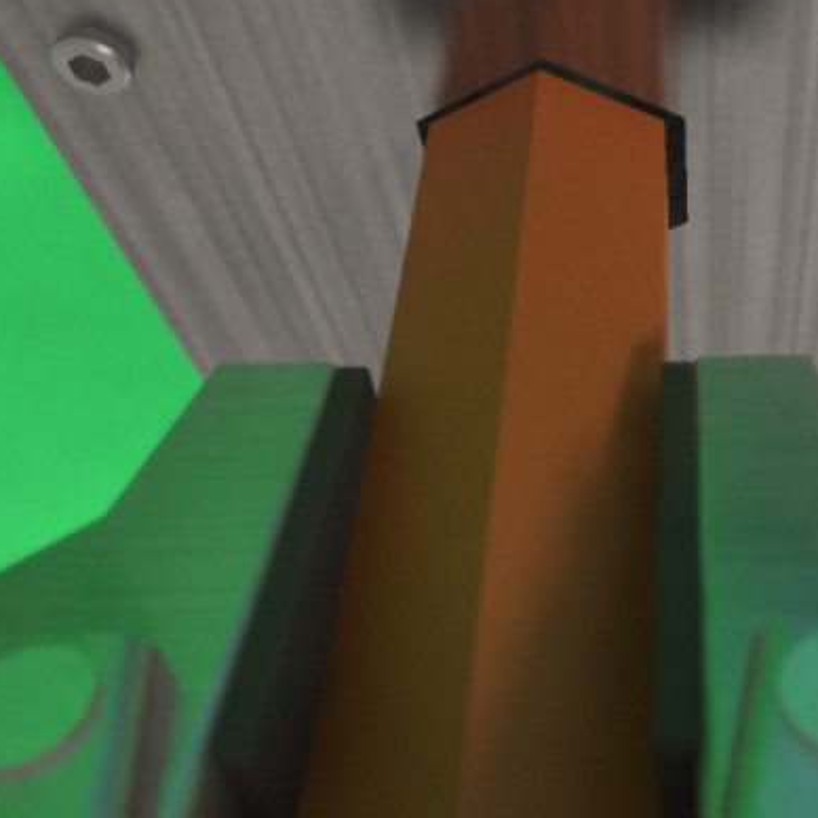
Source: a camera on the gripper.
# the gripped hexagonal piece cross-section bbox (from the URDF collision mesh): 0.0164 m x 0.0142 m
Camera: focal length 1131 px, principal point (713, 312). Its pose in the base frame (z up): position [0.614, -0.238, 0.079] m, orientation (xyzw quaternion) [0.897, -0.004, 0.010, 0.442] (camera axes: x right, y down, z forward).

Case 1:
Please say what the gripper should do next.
It's lined up and straight, so guide it straight in.
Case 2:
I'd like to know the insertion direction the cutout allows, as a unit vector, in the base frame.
[0.00, 0.00, -1.00]
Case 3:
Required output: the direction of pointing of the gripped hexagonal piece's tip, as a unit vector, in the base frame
[0.00, 0.00, -1.00]
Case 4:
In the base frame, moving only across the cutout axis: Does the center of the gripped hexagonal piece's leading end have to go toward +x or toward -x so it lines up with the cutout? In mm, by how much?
0.2 mm +x
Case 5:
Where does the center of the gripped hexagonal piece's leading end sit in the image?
(554, 170)
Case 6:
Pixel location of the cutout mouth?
(559, 174)
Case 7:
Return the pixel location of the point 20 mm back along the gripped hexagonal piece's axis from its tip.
(530, 442)
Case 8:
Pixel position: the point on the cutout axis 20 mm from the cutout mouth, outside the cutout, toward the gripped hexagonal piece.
(535, 444)
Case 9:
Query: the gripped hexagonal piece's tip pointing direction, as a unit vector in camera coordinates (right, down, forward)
[-0.02, -0.79, 0.61]
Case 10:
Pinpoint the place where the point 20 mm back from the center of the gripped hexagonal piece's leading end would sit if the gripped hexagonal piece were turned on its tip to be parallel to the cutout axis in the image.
(530, 442)
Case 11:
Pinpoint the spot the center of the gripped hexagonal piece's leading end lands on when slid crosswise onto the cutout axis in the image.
(558, 176)
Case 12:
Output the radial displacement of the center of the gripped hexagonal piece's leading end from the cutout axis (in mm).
0.6
